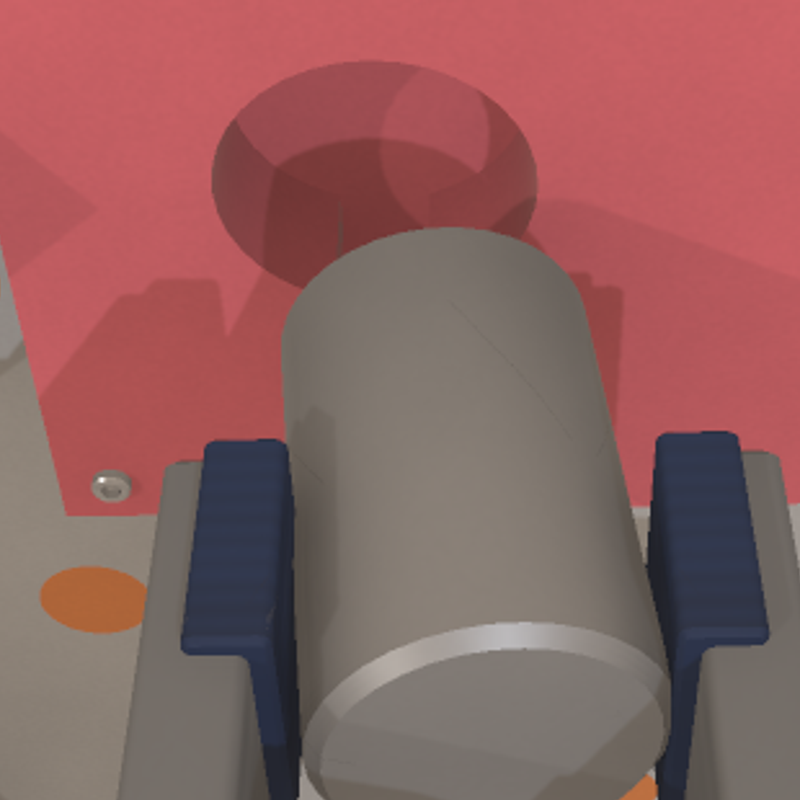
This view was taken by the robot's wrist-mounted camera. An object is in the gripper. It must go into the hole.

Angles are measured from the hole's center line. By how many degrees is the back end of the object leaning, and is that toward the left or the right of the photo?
6°, toward the right.
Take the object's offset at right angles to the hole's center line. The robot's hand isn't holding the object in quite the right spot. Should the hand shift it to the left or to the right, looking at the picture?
It should shift it to the left.
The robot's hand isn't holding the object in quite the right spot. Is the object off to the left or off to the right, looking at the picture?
It's off to the right.
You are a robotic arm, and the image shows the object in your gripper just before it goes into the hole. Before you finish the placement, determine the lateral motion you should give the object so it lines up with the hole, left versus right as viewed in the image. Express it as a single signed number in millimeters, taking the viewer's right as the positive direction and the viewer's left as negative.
-5.4 mm
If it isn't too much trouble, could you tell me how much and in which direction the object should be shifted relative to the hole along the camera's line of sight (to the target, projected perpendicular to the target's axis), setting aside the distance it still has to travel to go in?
9.5 mm toward the camera
